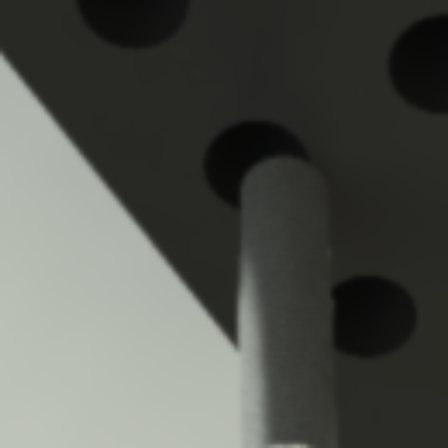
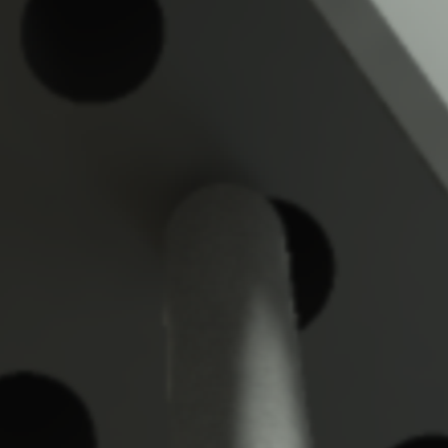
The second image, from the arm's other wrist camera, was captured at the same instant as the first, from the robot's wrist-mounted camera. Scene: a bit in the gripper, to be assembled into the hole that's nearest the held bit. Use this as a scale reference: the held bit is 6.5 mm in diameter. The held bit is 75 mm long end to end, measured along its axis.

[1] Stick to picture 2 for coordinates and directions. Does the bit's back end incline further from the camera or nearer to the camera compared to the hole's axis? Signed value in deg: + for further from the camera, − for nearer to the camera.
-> 0
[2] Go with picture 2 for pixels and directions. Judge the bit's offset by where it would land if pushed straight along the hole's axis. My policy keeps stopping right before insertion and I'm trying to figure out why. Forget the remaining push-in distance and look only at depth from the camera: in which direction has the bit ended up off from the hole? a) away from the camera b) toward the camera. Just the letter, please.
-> b
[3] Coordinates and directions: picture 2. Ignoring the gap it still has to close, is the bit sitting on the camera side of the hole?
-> Yes
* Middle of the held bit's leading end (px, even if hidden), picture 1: (284, 190)
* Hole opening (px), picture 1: (256, 167)
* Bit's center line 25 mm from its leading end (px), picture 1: (287, 403)
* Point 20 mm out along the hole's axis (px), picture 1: (257, 334)
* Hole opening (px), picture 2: (263, 269)
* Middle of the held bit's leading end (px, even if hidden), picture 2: (223, 238)
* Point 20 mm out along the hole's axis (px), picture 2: (282, 441)
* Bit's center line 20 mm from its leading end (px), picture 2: (237, 407)
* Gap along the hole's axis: 0.2 mm
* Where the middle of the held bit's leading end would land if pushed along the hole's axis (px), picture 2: (223, 237)
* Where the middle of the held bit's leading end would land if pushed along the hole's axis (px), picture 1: (284, 188)
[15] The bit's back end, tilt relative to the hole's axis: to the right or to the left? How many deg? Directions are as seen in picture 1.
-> 0 deg
